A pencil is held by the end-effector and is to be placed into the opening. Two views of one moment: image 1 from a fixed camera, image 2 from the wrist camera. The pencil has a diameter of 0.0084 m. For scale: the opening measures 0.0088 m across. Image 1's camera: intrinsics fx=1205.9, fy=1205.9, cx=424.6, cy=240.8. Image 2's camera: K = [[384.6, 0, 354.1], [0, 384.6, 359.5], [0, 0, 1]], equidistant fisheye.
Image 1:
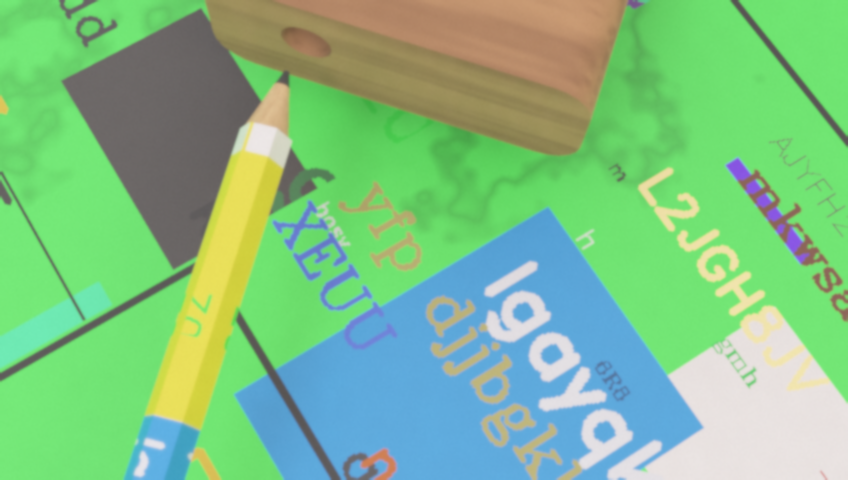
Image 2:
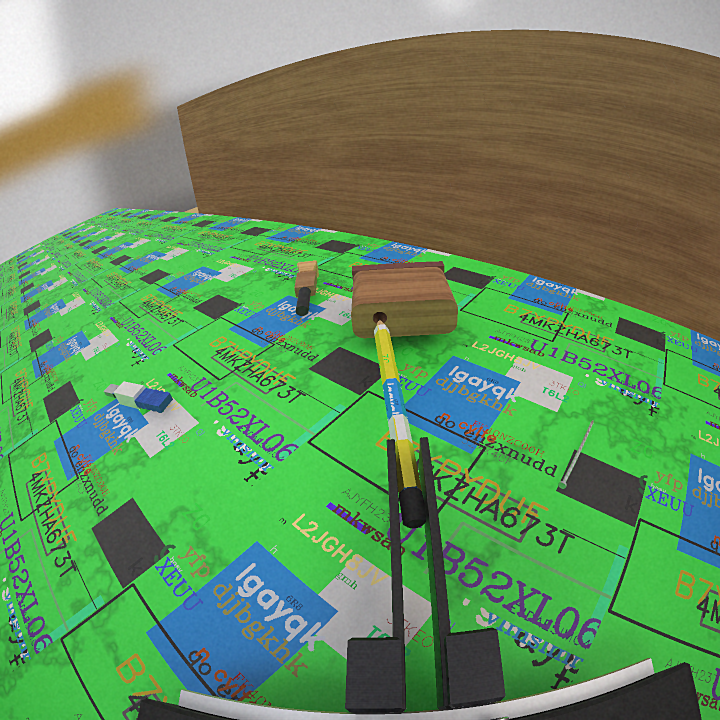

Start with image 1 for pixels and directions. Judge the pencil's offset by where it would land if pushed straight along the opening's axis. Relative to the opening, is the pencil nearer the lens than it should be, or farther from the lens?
Nearer
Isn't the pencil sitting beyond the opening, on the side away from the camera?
No
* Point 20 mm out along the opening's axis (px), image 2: (380, 336)
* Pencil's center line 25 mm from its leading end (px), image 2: (383, 344)
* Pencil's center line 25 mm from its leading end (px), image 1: (240, 214)
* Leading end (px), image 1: (286, 71)
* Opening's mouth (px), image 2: (379, 318)
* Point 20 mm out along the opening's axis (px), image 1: (262, 149)
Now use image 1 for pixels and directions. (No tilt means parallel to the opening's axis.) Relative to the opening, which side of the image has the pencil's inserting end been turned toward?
Left
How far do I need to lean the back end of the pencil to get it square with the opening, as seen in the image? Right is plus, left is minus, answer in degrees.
-4°
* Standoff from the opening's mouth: 7.5 mm
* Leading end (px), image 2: (379, 319)
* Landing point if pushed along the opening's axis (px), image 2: (378, 313)
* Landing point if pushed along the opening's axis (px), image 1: (303, 32)
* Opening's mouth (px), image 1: (306, 42)
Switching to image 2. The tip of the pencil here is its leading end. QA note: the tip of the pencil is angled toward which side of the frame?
Left
